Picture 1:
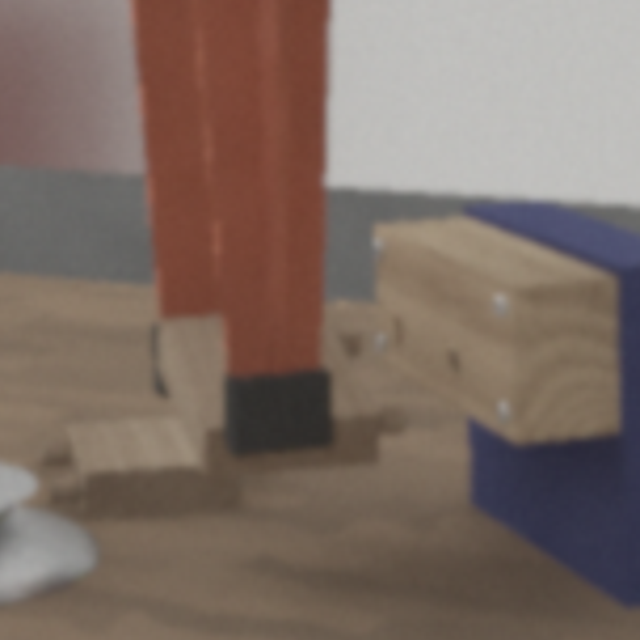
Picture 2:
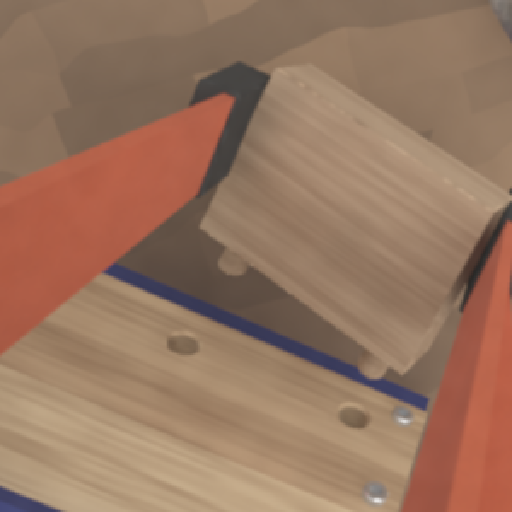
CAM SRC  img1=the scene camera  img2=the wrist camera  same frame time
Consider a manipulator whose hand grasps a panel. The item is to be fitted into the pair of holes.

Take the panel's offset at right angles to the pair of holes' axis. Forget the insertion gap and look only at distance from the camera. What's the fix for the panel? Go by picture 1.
Move it toward the camera.
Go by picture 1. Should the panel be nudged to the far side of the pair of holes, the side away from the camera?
No
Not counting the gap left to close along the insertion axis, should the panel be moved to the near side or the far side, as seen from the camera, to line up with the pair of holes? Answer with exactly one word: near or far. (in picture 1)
near
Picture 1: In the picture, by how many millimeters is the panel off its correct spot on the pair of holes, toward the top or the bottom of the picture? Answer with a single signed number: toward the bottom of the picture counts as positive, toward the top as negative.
+7.2 mm
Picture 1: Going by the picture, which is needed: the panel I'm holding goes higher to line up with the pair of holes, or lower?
higher
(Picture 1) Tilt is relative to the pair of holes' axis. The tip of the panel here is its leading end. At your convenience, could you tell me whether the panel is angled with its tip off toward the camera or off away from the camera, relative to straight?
Toward
